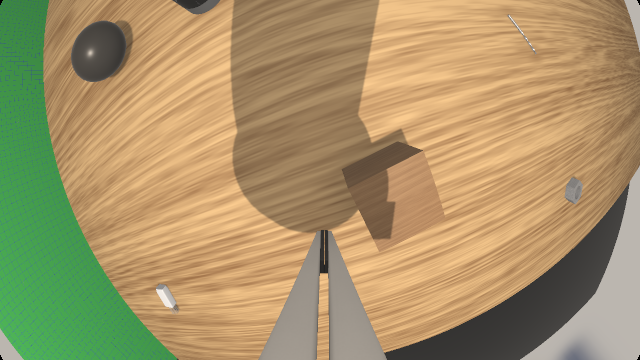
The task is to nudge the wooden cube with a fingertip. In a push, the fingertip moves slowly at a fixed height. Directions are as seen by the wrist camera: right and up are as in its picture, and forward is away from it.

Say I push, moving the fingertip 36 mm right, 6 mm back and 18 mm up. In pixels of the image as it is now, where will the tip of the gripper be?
[377, 212]

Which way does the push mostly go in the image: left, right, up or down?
right

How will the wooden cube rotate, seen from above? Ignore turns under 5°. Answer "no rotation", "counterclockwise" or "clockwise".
no rotation

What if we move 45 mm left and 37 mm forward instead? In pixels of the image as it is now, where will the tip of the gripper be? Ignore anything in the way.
[271, 225]

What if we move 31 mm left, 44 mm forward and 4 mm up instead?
[288, 220]

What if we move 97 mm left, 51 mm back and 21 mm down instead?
[164, 281]
